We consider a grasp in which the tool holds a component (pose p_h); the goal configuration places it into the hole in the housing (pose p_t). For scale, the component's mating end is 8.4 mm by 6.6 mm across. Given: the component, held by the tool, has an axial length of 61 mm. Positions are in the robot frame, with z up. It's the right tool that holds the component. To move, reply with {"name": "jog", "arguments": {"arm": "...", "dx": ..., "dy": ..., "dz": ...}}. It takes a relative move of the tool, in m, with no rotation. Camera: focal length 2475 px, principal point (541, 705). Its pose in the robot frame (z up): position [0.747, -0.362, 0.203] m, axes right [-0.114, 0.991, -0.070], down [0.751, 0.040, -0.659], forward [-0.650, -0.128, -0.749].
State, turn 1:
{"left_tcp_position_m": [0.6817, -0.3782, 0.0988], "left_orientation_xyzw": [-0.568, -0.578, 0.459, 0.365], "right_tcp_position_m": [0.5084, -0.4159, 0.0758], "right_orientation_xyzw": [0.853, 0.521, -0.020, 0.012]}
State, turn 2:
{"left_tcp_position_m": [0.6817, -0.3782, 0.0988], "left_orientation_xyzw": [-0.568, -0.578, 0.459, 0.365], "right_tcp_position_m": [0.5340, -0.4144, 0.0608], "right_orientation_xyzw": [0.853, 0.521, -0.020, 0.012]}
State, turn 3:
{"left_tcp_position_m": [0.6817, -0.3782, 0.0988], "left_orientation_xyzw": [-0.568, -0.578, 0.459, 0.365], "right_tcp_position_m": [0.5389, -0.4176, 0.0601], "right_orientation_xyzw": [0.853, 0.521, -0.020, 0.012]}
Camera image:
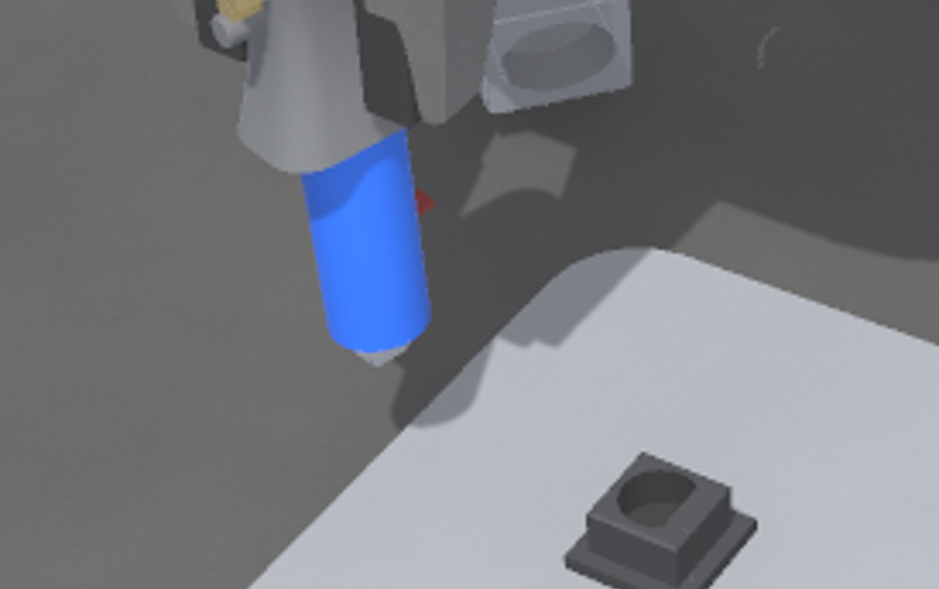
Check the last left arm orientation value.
[-0.568, -0.578, 0.459, 0.365]
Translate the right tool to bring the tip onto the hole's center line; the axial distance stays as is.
{"name": "jog", "arguments": {"arm": "right", "dx": 0.0120, "dy": 0.0315, "dz": 0.0000}}
